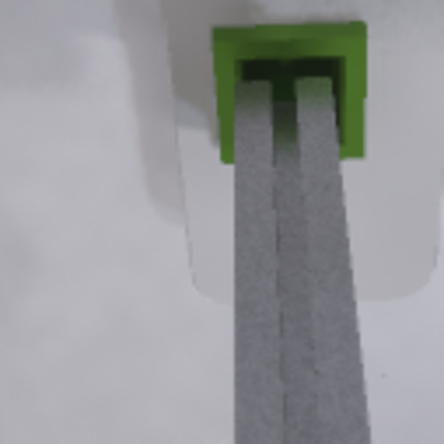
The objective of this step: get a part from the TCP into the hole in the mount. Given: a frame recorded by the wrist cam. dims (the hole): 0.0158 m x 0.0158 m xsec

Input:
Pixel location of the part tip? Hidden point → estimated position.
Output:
(285, 118)
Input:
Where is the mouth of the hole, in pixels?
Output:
(291, 103)
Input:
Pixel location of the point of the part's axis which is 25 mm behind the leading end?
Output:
(291, 222)
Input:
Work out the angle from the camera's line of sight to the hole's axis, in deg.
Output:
36 deg
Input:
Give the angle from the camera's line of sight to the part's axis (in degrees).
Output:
36 deg
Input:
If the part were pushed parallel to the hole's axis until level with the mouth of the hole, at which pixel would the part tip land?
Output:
(285, 113)
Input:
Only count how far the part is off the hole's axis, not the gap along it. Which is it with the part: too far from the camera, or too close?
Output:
Too far from the camera, 2 mm.
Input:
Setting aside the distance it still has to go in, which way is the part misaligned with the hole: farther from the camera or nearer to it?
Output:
Farther
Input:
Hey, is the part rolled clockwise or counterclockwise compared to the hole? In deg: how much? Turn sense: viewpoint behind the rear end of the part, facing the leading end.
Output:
counterclockwise, 2 deg
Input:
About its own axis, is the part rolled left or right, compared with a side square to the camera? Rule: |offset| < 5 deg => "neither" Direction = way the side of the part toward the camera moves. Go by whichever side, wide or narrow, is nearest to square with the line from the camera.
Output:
neither
